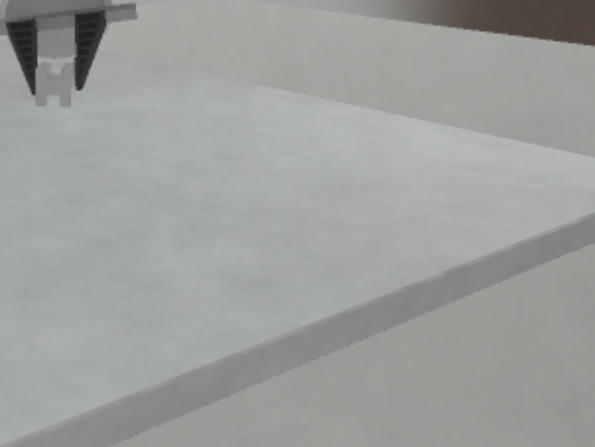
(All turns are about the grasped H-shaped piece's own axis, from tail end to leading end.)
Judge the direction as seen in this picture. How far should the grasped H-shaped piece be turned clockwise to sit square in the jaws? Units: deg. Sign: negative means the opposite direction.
-7.7
